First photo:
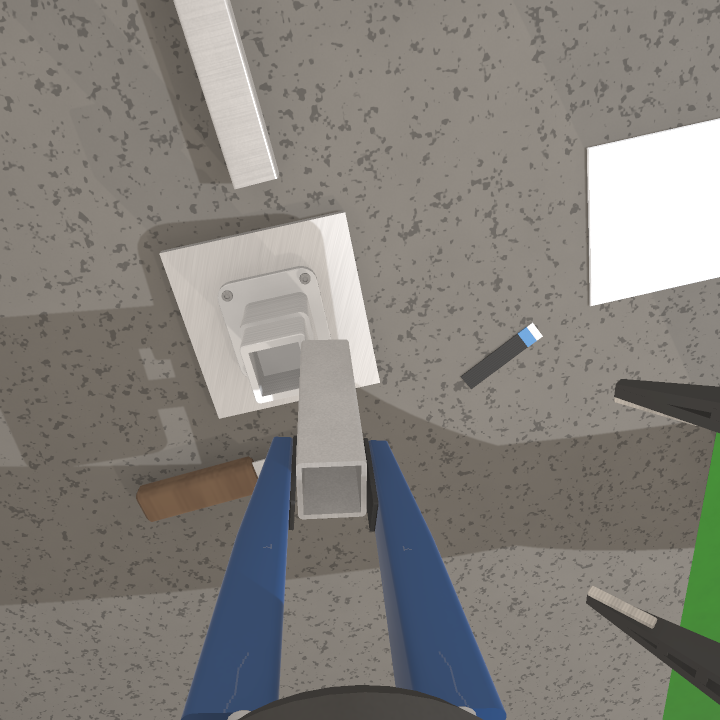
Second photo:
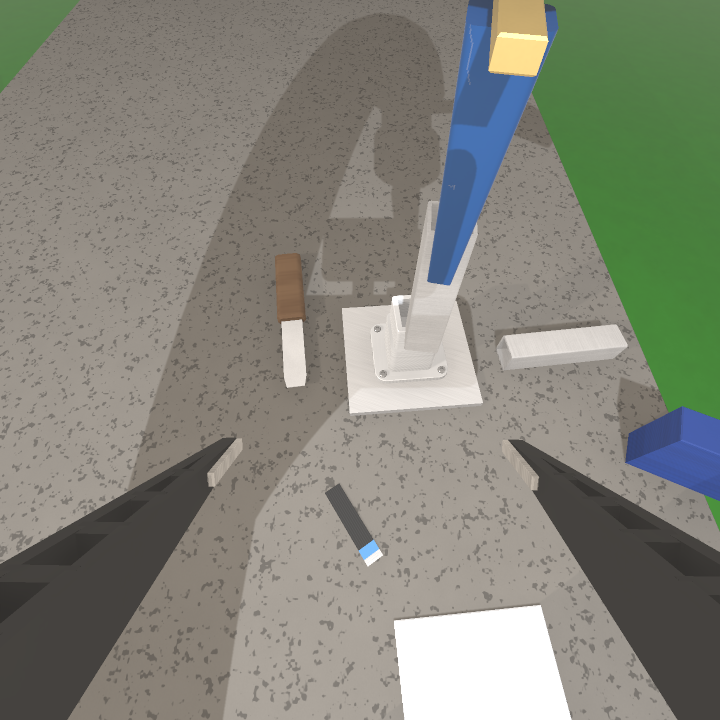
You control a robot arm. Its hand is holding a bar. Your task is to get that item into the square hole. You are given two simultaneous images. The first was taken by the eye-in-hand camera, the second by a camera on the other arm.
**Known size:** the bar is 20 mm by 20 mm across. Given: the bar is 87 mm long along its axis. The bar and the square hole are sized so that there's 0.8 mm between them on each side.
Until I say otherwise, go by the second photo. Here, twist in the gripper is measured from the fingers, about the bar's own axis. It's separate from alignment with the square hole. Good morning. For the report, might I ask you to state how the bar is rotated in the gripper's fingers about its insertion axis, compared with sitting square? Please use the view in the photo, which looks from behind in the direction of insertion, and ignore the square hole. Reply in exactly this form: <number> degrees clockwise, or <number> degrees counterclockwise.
5 degrees counterclockwise
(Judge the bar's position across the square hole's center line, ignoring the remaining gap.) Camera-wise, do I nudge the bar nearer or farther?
farther
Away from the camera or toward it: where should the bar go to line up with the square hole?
Away from it
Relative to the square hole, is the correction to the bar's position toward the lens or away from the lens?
Away from the lens
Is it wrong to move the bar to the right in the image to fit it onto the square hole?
Yes
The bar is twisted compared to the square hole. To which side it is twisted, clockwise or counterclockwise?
Clockwise
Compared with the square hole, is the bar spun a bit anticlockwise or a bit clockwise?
clockwise
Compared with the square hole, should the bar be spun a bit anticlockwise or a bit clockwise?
anticlockwise
